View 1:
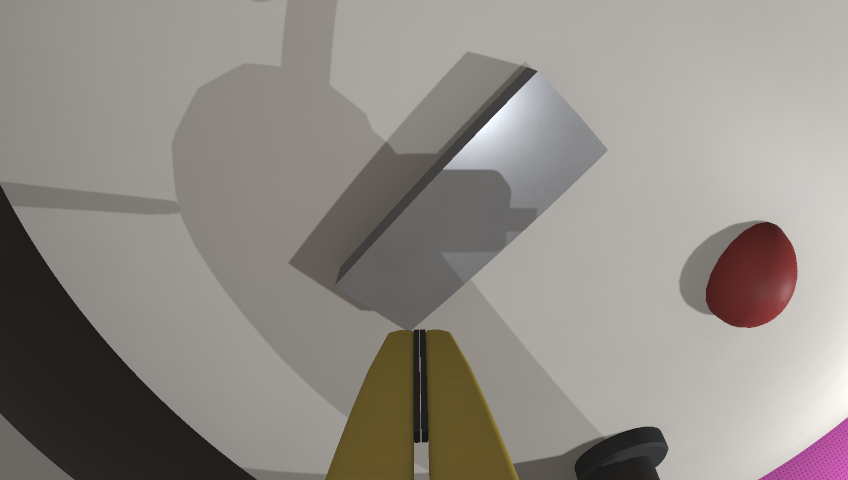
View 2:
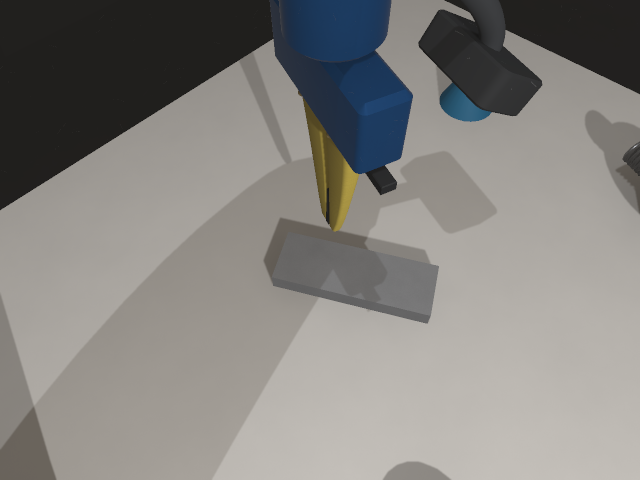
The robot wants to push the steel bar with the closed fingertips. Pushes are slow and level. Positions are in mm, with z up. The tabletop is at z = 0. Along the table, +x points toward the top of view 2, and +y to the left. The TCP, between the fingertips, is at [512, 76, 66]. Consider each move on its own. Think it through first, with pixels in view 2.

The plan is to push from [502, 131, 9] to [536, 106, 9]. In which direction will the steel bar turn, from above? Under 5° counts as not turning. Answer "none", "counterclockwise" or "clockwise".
Center of mass: [355, 276]
Path: [260, 273] to [293, 237]
Looking along the push, its line passes 61 mm left of the center of mass.
Pushing on the left turns it clockwise.
Answer: clockwise

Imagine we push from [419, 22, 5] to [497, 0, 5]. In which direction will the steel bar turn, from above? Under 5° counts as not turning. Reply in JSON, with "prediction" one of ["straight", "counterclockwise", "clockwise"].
Center of mass: [355, 276]
Path: [409, 380] to [427, 281]
Looking along the push, its line passes 55 mm right of the center of mass.
Pushing on the right turns it counterclockwise.
Answer: {"prediction": "counterclockwise"}

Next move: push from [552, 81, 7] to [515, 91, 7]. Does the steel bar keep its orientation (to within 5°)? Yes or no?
Center of mass: [355, 276]
Path: [323, 222] to [310, 260]
Looking along the push, its line passes 38 mm right of the center of mass.
Pushing on the right turns it counterclockwise.
Answer: No
